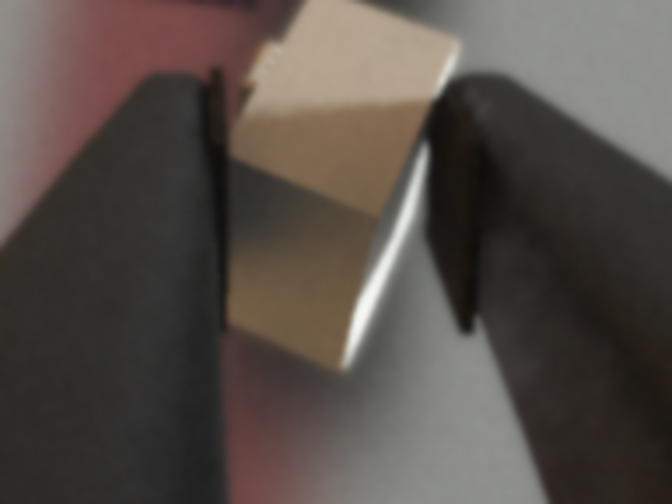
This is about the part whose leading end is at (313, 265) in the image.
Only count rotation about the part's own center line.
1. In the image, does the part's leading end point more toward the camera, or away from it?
away
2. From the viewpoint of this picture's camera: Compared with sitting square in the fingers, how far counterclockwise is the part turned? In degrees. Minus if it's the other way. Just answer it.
-26
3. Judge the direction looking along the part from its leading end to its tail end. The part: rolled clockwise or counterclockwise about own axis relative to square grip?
counterclockwise
